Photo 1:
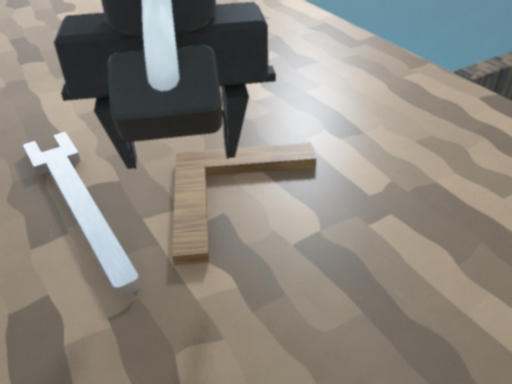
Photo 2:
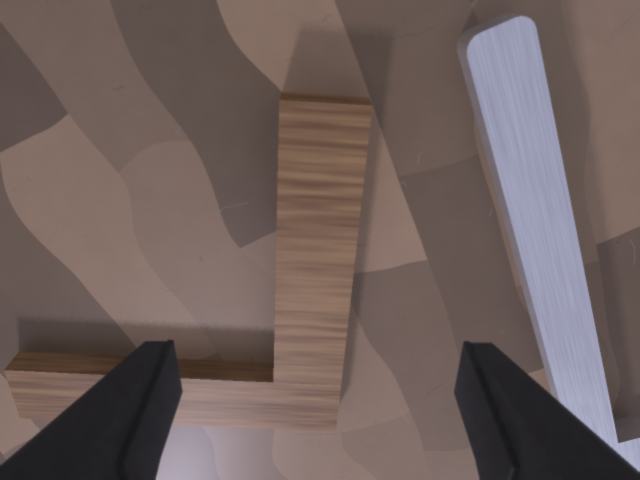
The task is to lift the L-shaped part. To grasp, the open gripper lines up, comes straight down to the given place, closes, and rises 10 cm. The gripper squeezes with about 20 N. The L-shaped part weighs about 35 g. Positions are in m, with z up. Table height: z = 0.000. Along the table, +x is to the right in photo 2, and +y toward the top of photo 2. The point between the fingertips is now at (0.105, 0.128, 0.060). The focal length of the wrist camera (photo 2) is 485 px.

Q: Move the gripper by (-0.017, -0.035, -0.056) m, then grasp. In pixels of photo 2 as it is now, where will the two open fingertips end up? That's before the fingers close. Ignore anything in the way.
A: (185, 330) and (360, 331)

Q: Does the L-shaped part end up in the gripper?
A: Yes
